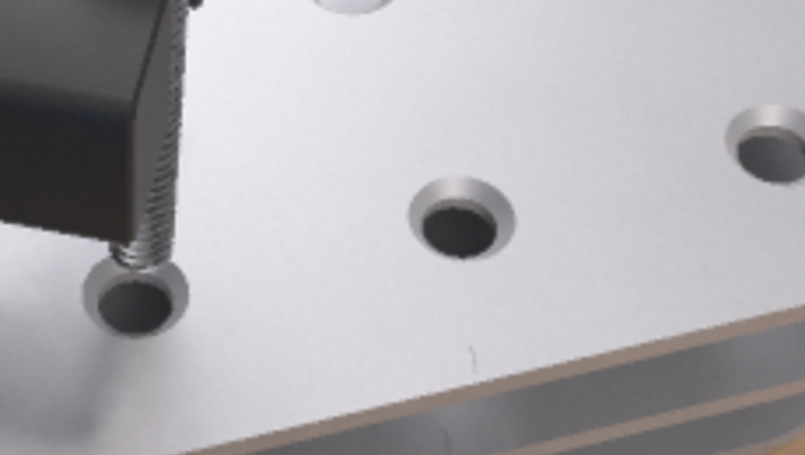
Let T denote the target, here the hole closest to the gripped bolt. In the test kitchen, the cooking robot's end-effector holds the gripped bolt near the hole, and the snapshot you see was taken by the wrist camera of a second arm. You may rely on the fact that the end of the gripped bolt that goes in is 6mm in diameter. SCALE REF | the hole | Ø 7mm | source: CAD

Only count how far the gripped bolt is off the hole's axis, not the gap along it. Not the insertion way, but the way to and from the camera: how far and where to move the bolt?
3 mm closer to the camera

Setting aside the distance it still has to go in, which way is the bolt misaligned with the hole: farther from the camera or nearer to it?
Farther

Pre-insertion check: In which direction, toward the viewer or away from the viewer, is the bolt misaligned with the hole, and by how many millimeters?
Away from the viewer, 3 mm
